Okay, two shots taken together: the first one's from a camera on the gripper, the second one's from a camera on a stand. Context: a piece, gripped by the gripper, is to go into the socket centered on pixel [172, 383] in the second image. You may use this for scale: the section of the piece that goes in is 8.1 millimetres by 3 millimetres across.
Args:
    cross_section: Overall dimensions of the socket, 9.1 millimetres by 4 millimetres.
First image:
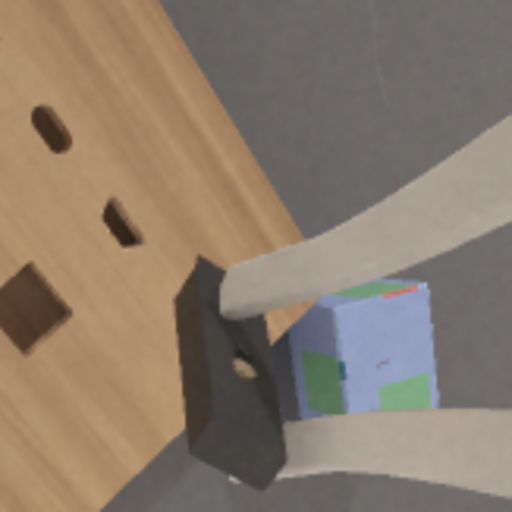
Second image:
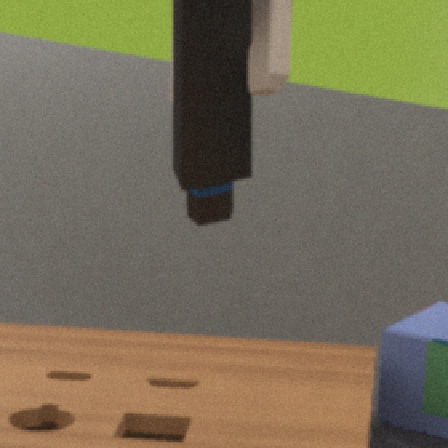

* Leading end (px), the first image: (215, 275)
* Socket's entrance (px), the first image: (121, 226)
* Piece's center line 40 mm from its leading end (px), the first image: (233, 413)
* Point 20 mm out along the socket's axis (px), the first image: (171, 227)
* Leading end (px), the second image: (212, 217)
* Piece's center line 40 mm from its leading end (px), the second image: (212, 24)
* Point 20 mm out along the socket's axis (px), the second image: (174, 272)
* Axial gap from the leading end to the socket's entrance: 30.6 mm
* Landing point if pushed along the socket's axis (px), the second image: (207, 390)
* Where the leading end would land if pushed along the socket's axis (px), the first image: (134, 266)
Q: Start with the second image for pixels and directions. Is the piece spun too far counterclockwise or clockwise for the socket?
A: Counterclockwise
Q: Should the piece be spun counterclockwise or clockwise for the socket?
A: Clockwise
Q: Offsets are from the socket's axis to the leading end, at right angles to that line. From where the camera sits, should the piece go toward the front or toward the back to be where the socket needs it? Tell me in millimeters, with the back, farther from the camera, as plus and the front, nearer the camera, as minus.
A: +3.2 mm
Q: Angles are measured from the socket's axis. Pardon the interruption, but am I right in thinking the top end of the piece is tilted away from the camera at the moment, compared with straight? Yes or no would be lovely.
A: No
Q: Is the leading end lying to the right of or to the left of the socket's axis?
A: Right
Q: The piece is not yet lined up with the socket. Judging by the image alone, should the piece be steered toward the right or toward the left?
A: Toward the left
